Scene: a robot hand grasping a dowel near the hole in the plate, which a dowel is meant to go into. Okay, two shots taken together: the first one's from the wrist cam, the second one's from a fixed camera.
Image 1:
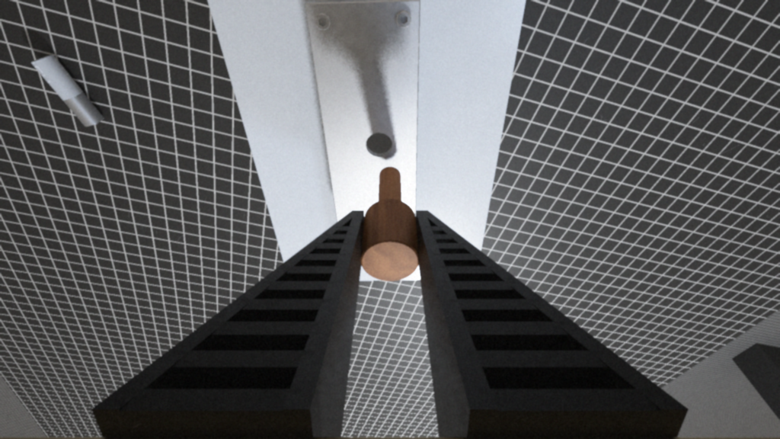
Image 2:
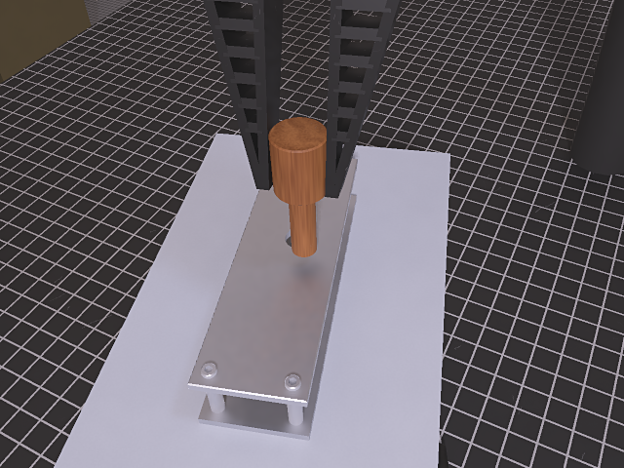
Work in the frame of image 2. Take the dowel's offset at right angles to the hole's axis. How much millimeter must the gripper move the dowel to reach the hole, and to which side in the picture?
1.6 mm to the left
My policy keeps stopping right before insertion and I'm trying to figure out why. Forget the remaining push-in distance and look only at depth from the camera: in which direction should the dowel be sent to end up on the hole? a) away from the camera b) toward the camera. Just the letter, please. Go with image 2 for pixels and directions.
a
